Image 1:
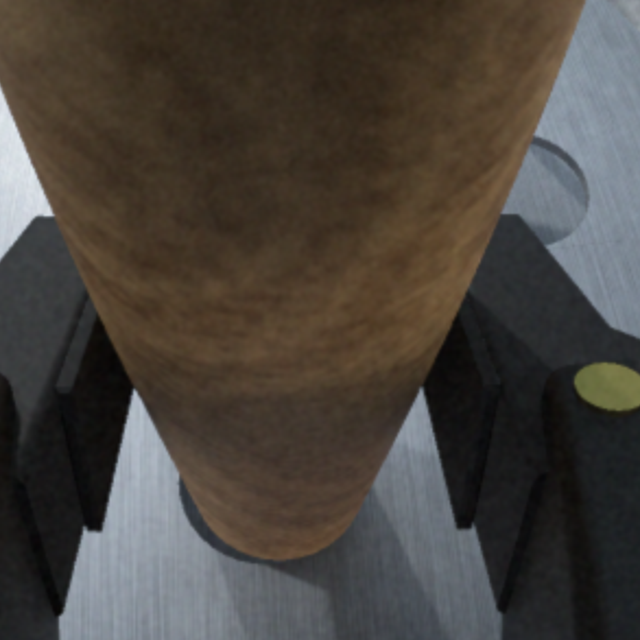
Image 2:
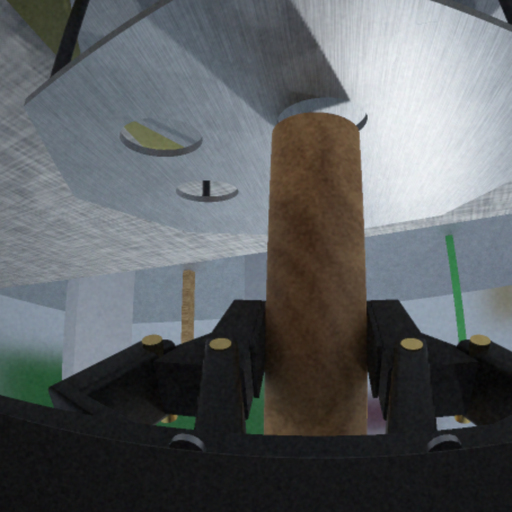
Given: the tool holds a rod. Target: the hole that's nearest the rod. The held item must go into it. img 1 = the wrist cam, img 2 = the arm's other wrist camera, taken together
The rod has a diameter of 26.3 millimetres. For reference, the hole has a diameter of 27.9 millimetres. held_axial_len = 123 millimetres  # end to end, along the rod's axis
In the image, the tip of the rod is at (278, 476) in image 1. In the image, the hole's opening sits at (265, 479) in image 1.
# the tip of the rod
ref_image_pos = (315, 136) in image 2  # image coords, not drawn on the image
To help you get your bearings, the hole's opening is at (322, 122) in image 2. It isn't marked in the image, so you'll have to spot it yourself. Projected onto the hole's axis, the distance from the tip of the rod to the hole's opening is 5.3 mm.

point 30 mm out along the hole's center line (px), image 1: (248, 418)
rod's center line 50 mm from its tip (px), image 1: (277, 362)
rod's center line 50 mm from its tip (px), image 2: (316, 305)
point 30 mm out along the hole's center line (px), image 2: (329, 215)
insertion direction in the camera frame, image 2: [-0.05, -0.97, 0.25]
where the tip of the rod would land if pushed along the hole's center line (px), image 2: (314, 120)
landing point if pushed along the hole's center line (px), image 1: (280, 484)

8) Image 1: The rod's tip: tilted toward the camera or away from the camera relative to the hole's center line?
away

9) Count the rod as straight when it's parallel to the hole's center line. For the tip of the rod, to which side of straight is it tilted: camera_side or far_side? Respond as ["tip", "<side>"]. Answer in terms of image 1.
["tip", "far_side"]

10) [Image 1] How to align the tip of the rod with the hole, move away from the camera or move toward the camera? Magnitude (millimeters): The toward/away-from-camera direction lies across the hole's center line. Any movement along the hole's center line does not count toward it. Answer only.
away, 1 mm

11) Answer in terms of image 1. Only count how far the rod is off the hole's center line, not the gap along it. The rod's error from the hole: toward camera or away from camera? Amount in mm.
Toward camera, 1 mm.

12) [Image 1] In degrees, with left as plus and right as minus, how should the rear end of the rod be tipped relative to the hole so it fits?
+2°

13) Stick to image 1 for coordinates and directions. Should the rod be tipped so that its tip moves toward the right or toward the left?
Its tip should move toward the right.

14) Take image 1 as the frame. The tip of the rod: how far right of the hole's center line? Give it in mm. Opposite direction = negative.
2

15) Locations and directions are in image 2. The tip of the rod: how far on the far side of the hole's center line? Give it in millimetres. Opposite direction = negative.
-1

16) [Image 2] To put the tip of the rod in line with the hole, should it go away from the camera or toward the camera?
away
